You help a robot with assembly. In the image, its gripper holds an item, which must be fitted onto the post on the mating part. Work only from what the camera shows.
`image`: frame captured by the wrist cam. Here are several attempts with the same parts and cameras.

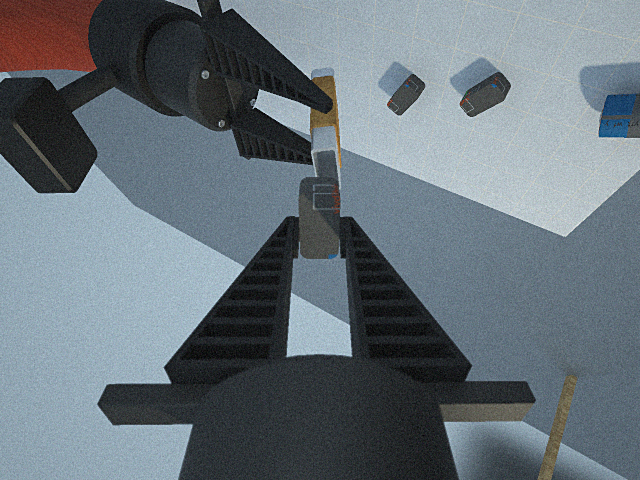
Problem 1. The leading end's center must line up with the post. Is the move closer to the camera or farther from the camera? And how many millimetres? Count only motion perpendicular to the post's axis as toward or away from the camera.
3.2 mm farther
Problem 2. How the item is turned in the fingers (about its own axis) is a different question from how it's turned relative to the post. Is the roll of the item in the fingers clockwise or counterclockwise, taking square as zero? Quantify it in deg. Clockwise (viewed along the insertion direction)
0 deg
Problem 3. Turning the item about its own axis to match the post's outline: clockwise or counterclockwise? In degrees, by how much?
8 deg counterclockwise
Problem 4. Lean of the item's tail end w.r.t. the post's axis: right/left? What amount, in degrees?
1 deg right
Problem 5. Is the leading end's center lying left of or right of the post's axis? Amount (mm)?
3.7 mm left

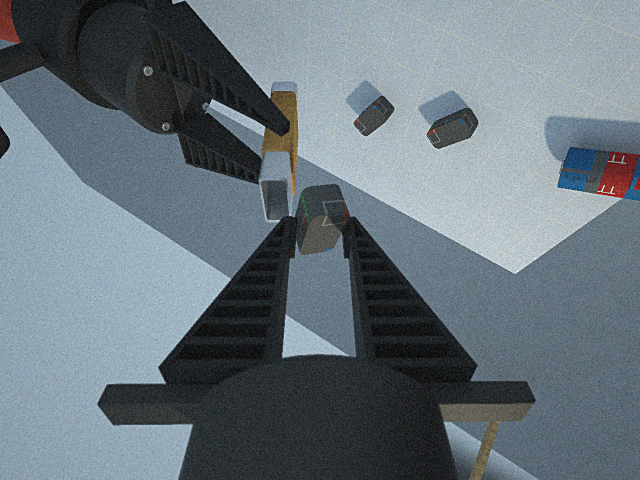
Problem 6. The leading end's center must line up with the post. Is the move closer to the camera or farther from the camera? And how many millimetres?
4.0 mm farther
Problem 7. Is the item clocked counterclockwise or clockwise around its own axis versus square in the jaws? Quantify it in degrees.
12 deg clockwise
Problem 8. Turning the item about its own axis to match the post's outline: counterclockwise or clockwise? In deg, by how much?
10 deg counterclockwise
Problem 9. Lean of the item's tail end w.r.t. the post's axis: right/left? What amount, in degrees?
17 deg right
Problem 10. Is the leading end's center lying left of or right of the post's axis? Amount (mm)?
17.1 mm right

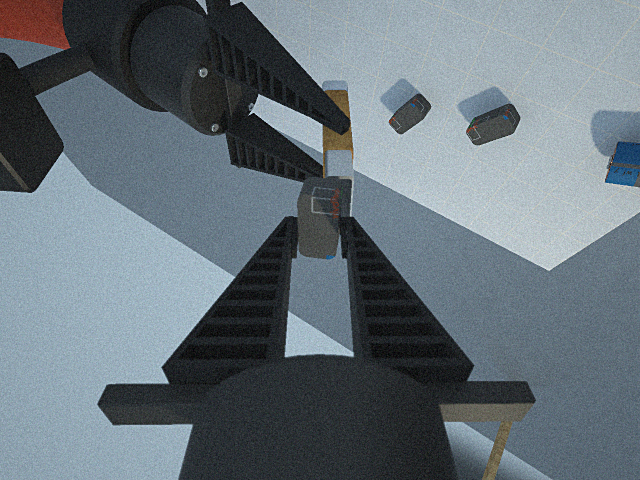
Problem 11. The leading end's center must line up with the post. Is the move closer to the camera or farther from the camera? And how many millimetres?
0.4 mm closer
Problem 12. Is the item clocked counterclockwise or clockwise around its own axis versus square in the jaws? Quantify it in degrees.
1 deg clockwise
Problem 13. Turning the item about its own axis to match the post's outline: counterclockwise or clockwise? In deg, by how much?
1 deg counterclockwise
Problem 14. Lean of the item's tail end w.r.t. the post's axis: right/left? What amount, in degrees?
8 deg left
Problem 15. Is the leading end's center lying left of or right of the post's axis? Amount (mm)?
7.4 mm left

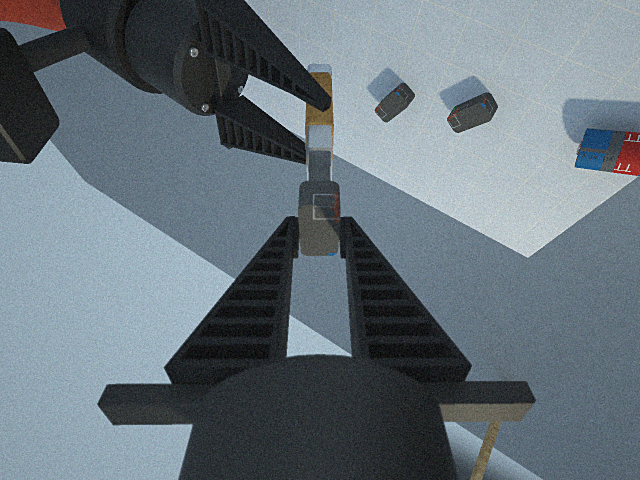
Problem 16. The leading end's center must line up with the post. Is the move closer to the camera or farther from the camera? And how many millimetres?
0.0 mm
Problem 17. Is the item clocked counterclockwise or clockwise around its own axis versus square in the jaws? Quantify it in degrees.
0 deg
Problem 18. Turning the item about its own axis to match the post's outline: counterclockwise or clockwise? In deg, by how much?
0 deg
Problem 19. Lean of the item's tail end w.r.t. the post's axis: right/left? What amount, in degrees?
0 deg
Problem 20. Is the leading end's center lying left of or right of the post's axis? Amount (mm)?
0.0 mm

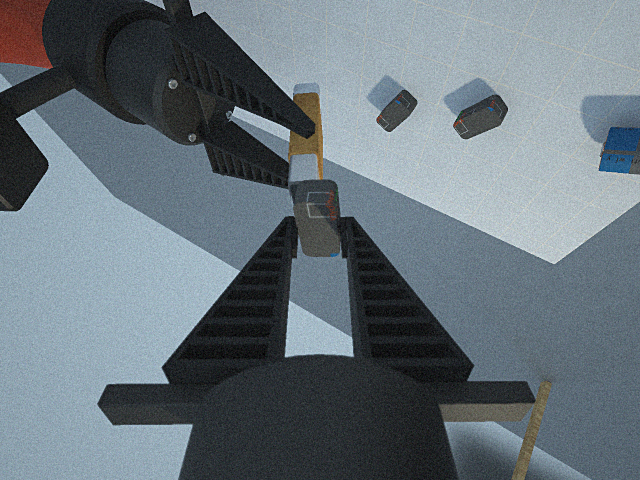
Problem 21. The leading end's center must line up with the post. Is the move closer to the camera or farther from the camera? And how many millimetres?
0.6 mm farther
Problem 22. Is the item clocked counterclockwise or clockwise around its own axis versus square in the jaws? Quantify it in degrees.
7 deg counterclockwise
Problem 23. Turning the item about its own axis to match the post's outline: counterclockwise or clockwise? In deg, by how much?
2 deg clockwise
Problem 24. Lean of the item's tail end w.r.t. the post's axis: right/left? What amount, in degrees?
6 deg left
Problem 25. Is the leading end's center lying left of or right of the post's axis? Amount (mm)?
6.8 mm right

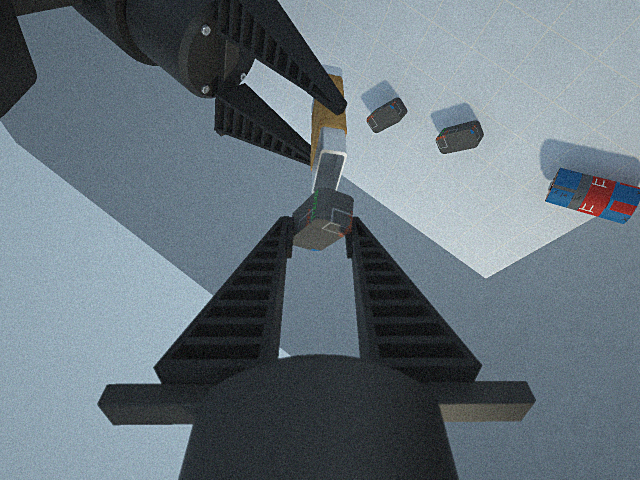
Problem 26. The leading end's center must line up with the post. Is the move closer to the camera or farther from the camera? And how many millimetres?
1.6 mm farther
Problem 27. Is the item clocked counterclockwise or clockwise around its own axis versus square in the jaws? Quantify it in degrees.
26 deg clockwise
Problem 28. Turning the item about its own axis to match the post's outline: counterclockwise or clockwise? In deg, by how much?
17 deg counterclockwise
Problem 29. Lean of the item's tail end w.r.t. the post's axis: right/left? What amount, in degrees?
7 deg left
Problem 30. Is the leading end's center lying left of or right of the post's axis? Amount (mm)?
3.3 mm left

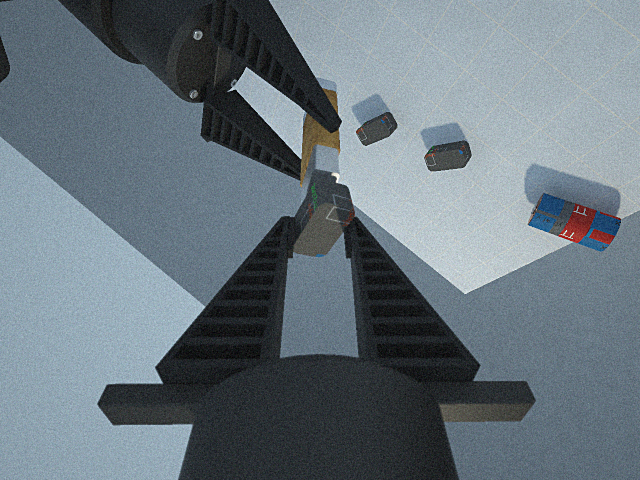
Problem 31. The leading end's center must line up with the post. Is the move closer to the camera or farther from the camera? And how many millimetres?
2.6 mm farther
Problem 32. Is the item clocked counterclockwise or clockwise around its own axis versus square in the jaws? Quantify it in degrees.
25 deg clockwise
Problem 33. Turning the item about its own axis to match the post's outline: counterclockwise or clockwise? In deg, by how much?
10 deg counterclockwise
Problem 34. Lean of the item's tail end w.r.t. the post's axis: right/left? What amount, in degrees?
7 deg right
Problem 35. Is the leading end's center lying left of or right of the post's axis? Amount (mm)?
0.3 mm left

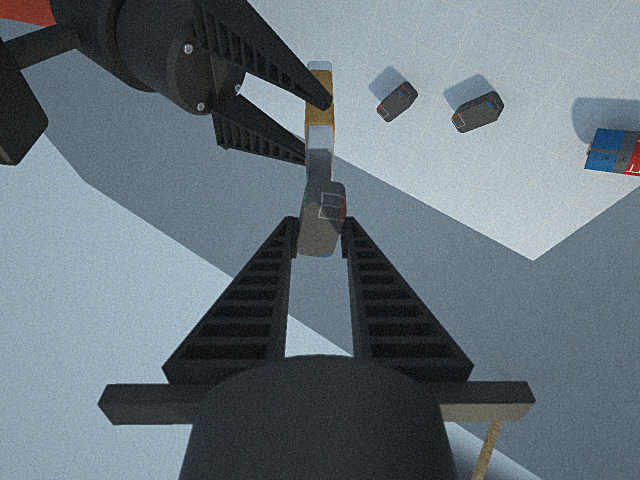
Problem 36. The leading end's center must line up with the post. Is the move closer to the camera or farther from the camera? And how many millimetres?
5.4 mm closer
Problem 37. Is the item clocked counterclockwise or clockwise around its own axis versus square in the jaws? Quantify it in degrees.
11 deg clockwise
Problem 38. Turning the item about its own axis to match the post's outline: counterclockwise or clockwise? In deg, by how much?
11 deg counterclockwise
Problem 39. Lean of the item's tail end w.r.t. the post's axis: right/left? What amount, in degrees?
0 deg
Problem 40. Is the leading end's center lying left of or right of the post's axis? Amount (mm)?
0.2 mm right
